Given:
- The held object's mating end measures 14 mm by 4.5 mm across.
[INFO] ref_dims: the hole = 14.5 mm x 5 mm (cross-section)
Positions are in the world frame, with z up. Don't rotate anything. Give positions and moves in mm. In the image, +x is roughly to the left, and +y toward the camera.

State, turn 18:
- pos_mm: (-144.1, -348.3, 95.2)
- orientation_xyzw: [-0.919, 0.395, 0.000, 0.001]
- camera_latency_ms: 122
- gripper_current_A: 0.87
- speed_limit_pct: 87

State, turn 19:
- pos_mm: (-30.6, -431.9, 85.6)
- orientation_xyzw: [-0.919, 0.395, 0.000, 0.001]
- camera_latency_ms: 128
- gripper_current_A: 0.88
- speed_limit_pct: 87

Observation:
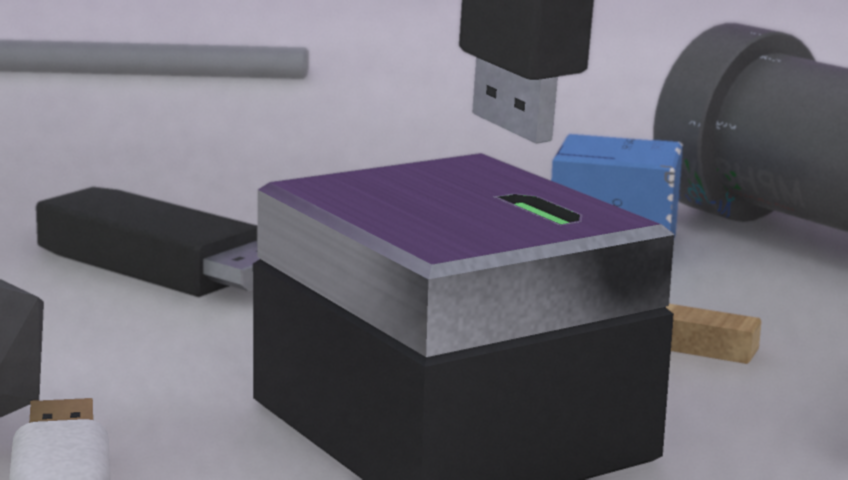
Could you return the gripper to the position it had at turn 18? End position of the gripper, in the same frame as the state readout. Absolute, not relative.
(-144.1, -348.3, 95.2)

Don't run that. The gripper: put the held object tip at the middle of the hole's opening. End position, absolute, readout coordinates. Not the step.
(-34.5, -433.1, 74.3)

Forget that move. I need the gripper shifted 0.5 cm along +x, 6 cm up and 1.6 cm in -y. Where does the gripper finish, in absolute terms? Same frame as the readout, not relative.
(-25.6, -447.9, 145.6)
